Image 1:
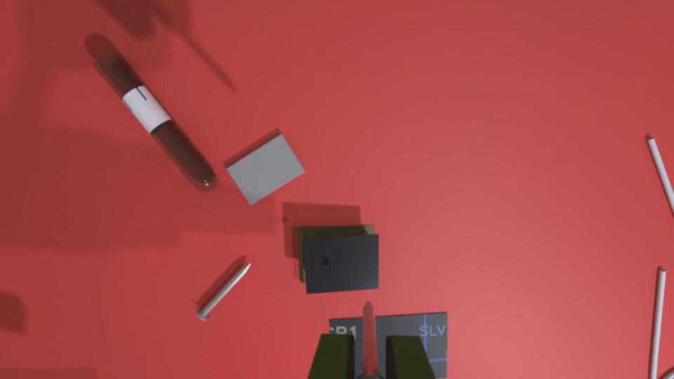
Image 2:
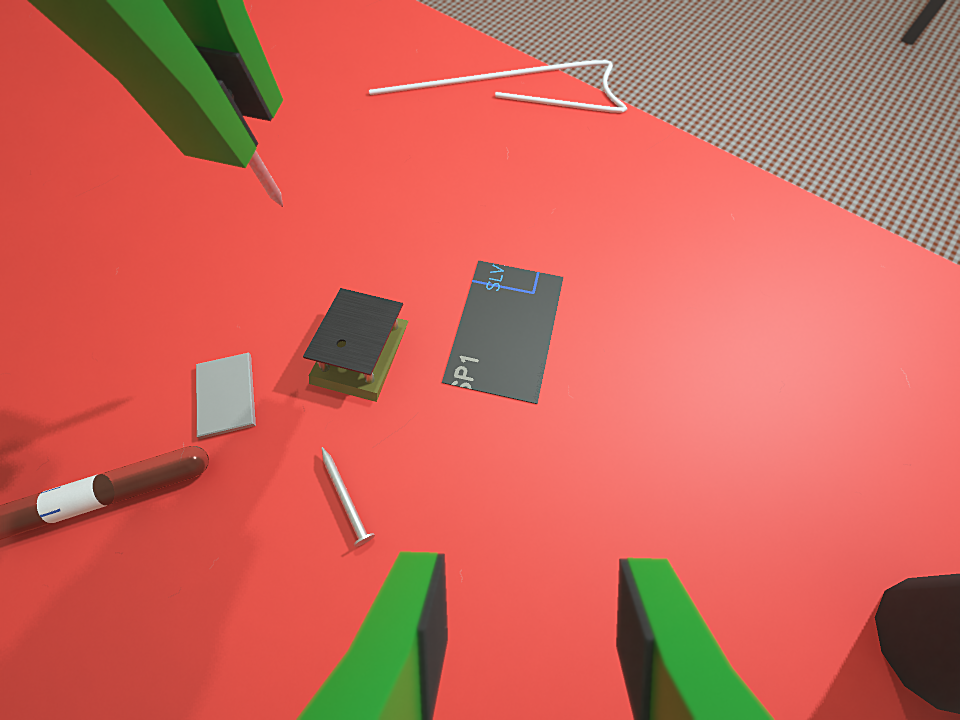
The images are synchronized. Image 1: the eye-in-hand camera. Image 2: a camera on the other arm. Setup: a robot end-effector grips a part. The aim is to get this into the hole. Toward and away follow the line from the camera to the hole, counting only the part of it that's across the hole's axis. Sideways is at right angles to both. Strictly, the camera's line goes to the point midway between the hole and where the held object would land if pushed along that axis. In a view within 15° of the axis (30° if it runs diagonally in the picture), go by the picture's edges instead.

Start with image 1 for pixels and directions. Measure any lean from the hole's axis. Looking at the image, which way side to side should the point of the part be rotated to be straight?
Left
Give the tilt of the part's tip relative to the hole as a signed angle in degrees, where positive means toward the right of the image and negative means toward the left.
+10°
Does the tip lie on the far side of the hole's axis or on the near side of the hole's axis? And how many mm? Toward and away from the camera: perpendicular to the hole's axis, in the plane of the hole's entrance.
near side, 9.7 mm
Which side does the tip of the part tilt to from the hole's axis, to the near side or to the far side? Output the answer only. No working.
far side
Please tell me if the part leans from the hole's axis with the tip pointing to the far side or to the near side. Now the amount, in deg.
far side, 3 deg
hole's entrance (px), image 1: (325, 261)
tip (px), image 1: (368, 301)
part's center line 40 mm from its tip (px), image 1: (369, 362)
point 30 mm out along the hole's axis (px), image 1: (330, 281)
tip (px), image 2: (282, 206)
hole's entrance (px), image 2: (341, 343)
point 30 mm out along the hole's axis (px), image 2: (328, 308)
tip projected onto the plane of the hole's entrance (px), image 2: (327, 320)
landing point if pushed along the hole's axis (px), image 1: (343, 240)
